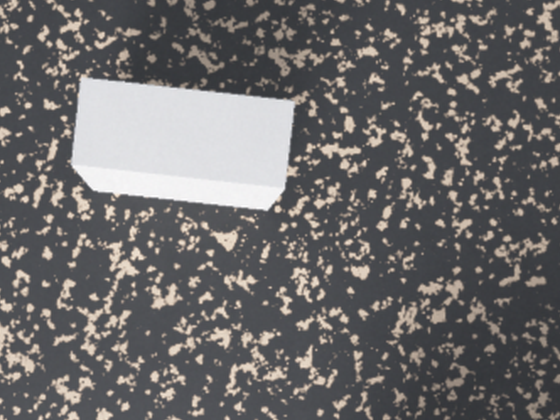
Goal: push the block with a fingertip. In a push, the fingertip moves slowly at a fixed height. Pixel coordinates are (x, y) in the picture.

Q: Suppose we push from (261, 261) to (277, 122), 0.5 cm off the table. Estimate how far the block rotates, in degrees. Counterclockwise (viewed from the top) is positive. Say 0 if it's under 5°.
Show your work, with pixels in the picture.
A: In the picture, it goes mostly up.
The center of mass is at (183, 150). Projected to the push's height, it's at (184, 161).
The push's line passes right of the center of mass.
Pushing up, right of the center of mass, turns it counterclockwise.
Answer: 46
